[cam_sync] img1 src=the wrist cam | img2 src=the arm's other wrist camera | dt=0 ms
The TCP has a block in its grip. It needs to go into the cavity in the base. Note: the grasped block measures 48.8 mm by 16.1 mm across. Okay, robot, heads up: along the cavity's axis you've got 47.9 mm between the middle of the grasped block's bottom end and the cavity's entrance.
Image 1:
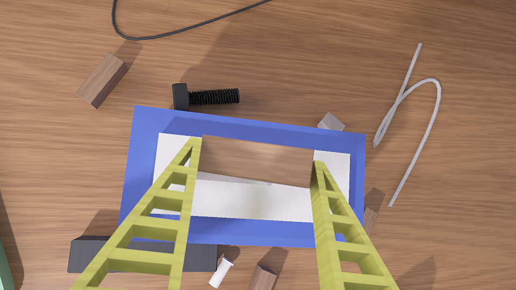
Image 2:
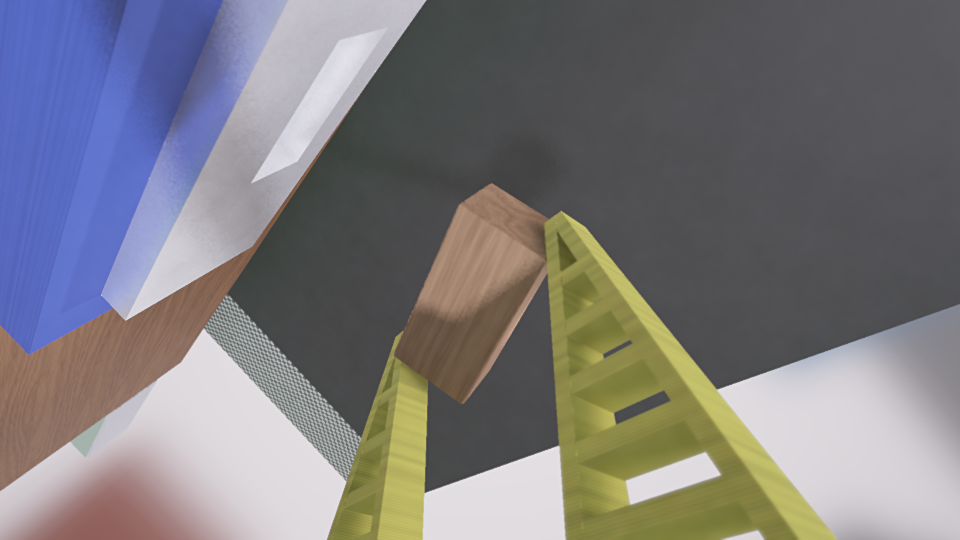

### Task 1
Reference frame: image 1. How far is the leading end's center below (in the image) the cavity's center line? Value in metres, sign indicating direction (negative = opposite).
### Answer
0.0003
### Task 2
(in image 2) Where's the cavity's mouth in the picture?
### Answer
(314, 110)
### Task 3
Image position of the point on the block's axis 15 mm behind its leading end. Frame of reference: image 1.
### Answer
(256, 161)
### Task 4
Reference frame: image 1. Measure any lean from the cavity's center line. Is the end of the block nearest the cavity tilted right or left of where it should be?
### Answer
right
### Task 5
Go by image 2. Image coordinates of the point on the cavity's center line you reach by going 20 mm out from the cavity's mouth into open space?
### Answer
(372, 175)
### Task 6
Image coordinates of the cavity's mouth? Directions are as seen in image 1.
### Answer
(235, 169)
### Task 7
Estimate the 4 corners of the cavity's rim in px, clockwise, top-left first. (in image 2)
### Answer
(339, 40), (388, 27), (297, 161), (250, 183)
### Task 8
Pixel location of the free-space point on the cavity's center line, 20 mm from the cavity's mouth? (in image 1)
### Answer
(240, 167)
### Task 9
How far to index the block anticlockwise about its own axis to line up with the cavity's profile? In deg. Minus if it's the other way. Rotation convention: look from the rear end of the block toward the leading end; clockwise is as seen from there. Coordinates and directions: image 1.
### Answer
4.4
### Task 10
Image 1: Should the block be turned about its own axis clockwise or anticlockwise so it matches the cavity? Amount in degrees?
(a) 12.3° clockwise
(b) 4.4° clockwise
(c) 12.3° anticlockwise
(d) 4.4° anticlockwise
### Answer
d
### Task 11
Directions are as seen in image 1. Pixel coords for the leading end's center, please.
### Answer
(260, 164)
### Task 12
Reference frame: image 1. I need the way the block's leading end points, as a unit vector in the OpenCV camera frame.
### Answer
[0.13, 0.14, 0.98]
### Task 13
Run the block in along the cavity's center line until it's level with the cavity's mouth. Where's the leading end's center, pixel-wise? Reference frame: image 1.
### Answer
(242, 169)
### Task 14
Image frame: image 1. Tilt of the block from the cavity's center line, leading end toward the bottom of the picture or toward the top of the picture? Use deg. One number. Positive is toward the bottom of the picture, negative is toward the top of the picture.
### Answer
0.7
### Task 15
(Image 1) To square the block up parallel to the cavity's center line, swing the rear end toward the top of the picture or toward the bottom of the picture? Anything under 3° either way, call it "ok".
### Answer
ok
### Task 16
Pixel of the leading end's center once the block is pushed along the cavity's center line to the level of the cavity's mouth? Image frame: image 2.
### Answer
(306, 124)
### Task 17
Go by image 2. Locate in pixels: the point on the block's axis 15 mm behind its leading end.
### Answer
(489, 306)
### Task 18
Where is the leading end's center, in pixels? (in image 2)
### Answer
(438, 273)
